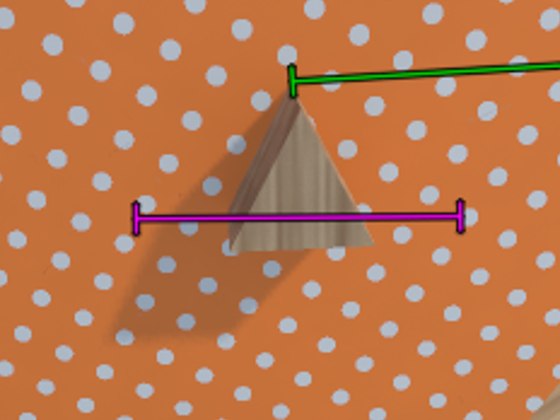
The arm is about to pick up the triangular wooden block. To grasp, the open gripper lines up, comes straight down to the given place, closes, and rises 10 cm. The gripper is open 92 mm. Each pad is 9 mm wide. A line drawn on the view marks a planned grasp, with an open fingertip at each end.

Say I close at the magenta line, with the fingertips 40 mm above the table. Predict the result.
The fingers miss it, and close on air.
